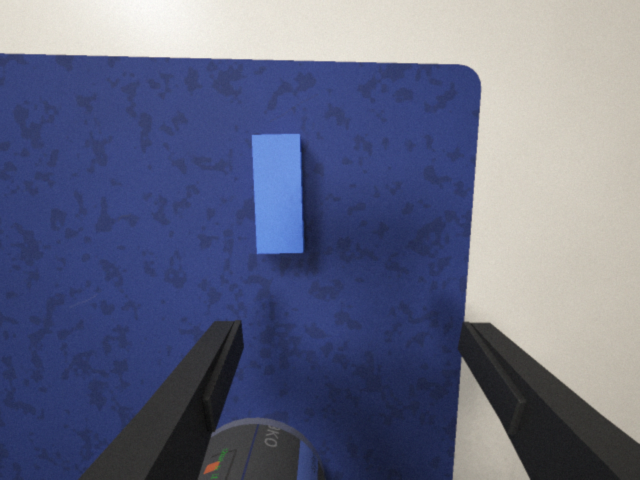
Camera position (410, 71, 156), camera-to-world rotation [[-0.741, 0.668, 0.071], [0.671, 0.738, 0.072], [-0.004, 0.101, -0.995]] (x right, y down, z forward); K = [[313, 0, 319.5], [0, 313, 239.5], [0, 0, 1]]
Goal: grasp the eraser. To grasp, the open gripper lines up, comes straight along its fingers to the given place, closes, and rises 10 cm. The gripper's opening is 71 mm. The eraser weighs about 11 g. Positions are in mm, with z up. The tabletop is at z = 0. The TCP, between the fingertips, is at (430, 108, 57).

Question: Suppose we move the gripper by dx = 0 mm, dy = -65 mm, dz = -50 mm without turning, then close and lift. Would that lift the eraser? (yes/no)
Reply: yes

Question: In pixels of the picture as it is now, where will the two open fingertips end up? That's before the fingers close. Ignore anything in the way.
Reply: (175, 191) and (324, 192)

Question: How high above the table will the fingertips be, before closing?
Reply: 6 mm

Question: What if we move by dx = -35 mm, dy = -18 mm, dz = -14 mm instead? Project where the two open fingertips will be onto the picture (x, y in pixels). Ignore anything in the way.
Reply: (288, 220) and (485, 221)

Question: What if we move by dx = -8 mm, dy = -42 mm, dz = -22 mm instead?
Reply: (197, 220) and (381, 221)

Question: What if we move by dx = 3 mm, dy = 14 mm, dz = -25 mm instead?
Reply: (275, 337) and (448, 338)

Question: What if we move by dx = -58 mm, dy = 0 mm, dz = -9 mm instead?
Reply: (370, 214) and (576, 215)

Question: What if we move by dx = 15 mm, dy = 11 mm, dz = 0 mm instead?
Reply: (234, 385) and (446, 387)

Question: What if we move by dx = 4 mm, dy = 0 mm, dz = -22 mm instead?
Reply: (249, 318) and (427, 319)

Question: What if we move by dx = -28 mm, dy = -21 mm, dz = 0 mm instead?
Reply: (259, 228) and (483, 229)

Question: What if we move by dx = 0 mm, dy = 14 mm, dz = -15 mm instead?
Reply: (279, 344) and (466, 345)
